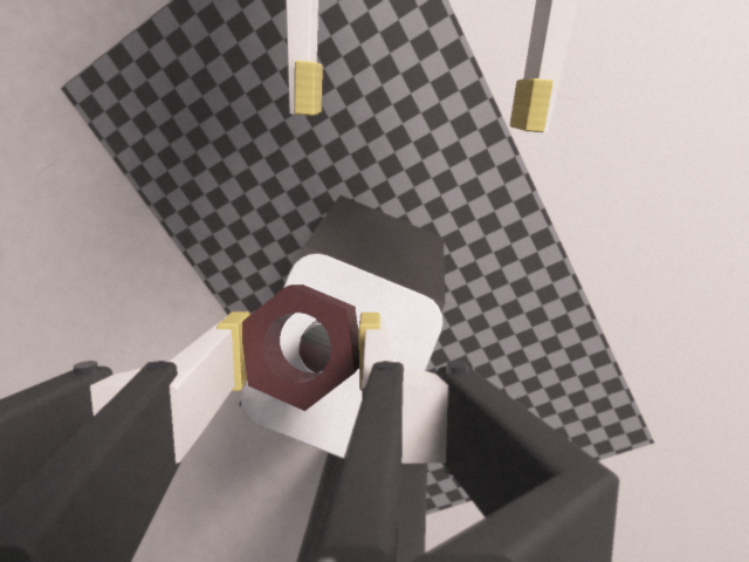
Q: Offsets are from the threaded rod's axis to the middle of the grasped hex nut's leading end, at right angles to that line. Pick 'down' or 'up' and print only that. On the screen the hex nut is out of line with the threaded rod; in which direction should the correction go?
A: down
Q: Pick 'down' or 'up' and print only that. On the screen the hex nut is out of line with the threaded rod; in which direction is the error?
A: up
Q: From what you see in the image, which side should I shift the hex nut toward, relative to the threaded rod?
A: The right
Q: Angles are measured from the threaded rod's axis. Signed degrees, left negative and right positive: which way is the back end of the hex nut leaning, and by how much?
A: -10°
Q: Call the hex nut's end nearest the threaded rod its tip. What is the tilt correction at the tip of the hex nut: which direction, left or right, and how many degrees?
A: Left, 10°
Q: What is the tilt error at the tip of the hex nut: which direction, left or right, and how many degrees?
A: Right, 10°
